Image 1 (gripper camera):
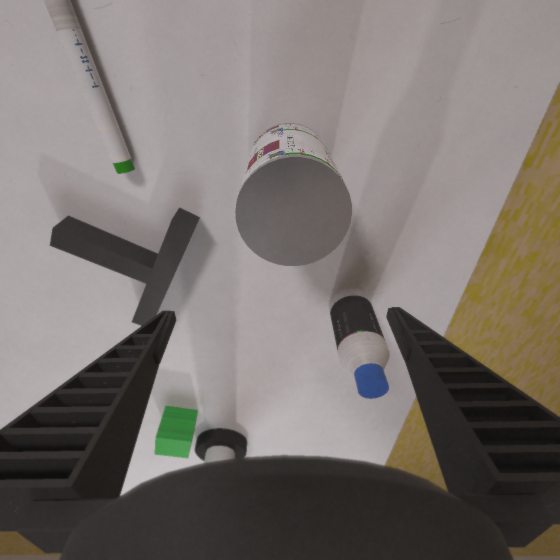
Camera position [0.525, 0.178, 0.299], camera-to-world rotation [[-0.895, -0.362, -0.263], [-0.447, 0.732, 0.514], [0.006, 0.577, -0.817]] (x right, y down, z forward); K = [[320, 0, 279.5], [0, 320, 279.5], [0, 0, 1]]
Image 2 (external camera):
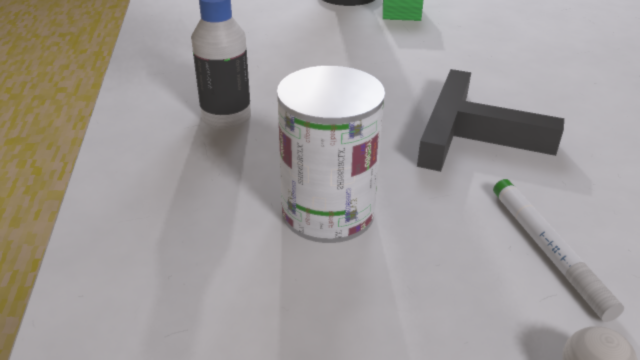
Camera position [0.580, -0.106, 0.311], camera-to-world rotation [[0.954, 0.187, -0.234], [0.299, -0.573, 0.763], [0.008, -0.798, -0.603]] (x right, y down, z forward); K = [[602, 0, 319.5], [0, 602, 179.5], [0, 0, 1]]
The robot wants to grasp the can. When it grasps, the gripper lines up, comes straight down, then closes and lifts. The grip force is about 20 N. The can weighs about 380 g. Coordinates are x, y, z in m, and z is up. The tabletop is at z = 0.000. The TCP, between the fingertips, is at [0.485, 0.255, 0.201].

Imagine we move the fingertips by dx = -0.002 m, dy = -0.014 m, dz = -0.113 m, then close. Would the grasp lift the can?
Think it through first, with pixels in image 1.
Open fingertips: [228, 189] and [355, 188]
Their height above the table: 0.087 m
Way in: clear.
The fingers overlap it by 0.023 m from their tips.
Width at the pads: 0.071 m
Once gripped, the pads press on it about 10° from head-on.
Weight: about 380 g
Center of mass: [290, 187], 0.011 m horizontally from the middle of where it's gripped
The pads can hold that.
Answer: Yes.

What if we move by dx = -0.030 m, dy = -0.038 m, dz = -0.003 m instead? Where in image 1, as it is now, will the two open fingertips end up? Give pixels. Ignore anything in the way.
[284, 268] and [512, 265]

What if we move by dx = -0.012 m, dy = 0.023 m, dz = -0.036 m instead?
[202, 306] and [360, 304]

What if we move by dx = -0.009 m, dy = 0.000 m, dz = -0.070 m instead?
[221, 242] and [366, 239]

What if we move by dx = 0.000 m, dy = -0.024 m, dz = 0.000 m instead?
[194, 270] and [427, 266]
